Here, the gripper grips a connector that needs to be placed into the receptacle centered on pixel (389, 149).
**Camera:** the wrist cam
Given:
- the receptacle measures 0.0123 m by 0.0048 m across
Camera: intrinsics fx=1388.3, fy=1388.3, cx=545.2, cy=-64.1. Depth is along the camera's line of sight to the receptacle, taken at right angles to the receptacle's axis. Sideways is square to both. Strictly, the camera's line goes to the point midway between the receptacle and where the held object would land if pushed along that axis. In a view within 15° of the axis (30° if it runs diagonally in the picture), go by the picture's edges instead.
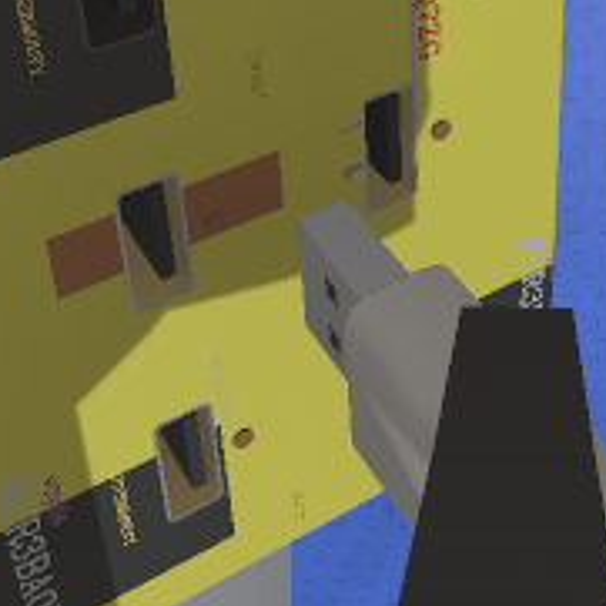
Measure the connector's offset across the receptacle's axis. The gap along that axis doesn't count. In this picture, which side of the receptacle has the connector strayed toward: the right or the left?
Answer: It has strayed toward the left.
